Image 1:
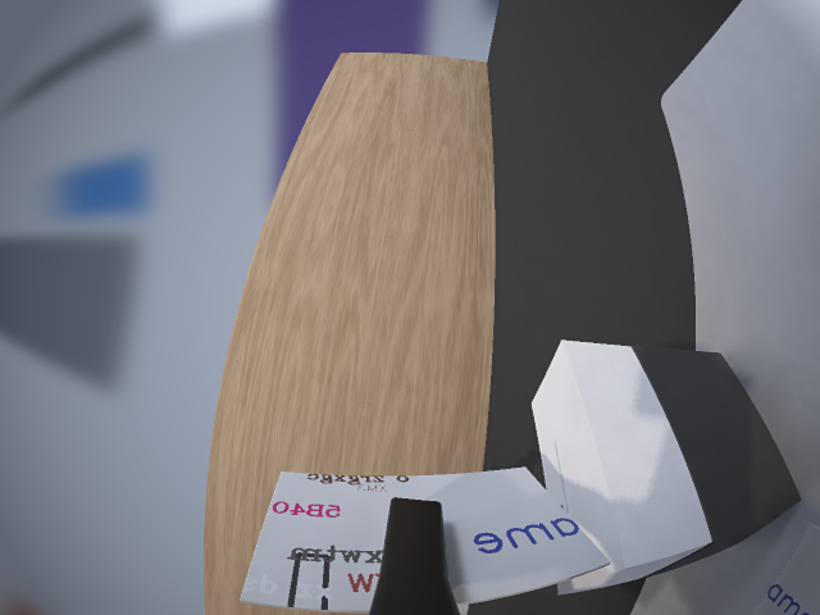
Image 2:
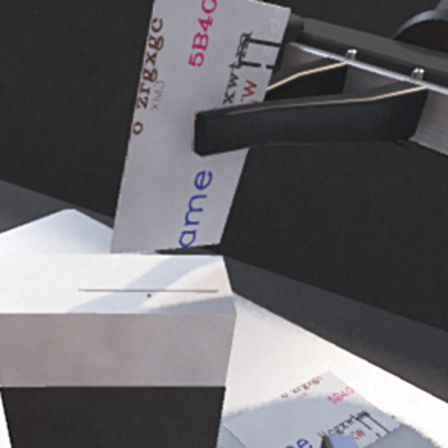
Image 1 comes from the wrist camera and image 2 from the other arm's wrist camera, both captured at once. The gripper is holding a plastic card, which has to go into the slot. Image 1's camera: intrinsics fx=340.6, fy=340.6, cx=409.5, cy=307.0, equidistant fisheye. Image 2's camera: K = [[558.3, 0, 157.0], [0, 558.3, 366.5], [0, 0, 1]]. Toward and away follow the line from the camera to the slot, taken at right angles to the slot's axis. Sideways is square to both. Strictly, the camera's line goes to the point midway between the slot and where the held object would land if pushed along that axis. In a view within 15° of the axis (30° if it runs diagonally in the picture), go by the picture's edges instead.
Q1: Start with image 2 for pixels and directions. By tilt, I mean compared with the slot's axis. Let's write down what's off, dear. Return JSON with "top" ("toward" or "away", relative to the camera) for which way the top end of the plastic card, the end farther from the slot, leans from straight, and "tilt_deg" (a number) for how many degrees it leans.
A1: {"top": "away", "tilt_deg": 4}
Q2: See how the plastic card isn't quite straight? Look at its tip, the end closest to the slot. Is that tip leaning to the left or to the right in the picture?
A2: Left
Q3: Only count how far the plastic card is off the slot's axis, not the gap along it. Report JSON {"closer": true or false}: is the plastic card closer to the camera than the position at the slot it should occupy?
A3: {"closer": false}
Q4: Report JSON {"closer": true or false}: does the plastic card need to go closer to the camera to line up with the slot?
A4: {"closer": true}
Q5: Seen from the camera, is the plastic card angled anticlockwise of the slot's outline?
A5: Yes
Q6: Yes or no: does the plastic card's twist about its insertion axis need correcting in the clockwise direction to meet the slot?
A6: Yes
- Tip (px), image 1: (562,508)
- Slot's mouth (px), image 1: (566,503)
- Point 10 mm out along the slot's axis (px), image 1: (541,505)
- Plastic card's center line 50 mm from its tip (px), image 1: (398,530)
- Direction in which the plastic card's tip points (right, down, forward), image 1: [0.99, 0.05, 0.15]
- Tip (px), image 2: (167,248)
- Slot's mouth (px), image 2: (148,290)
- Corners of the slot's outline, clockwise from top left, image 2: (79,289), (216,290), (217,292), (79,291)
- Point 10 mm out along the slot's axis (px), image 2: (149,268)
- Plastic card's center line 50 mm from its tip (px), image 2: (200,117)
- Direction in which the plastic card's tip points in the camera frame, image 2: [-0.21, 0.78, 0.59]
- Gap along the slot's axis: 10.1 mm
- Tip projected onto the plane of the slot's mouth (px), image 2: (166,270)
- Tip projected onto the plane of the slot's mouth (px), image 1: (589,506)
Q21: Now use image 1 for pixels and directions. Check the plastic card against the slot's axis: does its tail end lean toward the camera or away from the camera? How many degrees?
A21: Toward, 7°
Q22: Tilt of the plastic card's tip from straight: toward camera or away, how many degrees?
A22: Away, 7°
